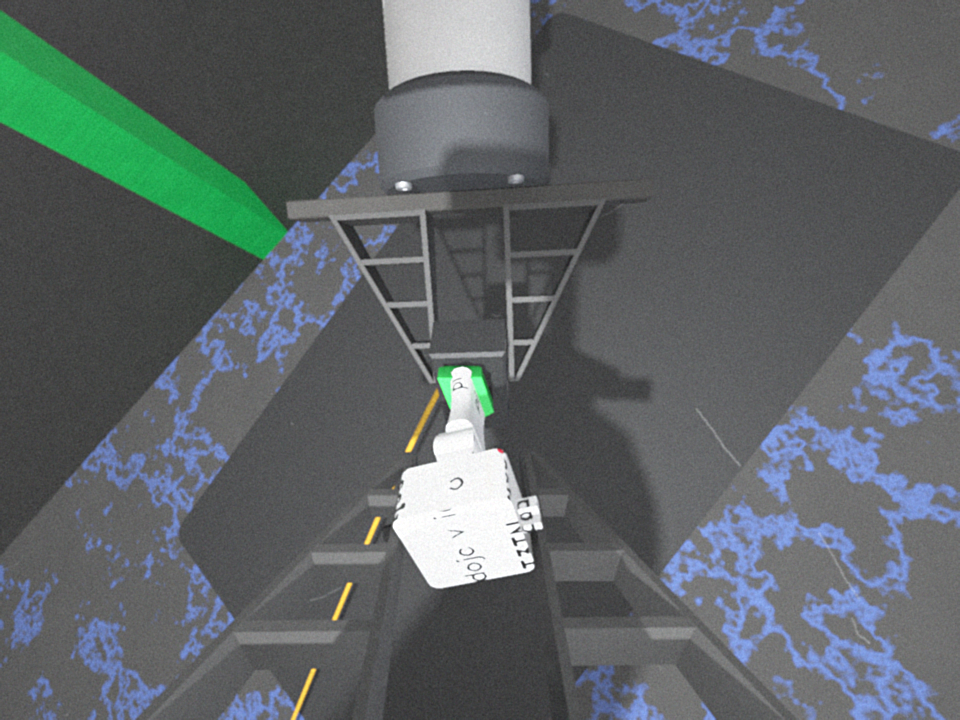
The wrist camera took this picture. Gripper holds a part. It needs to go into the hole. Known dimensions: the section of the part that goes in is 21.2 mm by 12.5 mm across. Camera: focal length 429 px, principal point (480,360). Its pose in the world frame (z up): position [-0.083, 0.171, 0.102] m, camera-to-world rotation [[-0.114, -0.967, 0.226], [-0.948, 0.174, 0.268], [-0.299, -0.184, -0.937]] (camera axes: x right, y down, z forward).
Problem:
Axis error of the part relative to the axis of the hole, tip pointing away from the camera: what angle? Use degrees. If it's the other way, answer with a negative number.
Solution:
+17

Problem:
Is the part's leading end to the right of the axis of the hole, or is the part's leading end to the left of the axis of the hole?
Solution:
left

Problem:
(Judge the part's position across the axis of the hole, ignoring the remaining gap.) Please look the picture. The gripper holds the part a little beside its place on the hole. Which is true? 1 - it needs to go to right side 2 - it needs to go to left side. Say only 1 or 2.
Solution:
1
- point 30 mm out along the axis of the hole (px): (465,467)
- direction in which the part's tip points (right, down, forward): [-0.02, -0.53, 0.85]
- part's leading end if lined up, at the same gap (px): (469,394)
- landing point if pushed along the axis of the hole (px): (468,375)
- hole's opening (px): (470,387)
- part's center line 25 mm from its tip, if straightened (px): (464,451)

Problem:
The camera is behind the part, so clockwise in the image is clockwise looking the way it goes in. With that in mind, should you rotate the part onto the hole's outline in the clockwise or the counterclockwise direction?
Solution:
Rotate it in the clockwise direction.

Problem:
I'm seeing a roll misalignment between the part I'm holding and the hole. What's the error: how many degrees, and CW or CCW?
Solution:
12° CCW

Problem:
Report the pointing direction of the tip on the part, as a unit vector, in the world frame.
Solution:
[0.71, 0.15, -0.69]
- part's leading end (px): (468,383)
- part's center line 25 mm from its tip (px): (467,435)

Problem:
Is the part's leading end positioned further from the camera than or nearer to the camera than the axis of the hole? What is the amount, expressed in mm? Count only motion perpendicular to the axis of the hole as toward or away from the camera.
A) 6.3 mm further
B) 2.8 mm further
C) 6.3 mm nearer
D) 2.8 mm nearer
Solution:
C
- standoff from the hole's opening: 3.3 mm

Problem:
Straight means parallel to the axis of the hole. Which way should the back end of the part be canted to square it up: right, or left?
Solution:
It should be canted left.

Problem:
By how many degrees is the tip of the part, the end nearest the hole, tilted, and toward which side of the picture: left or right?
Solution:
2° to the left
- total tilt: 17°
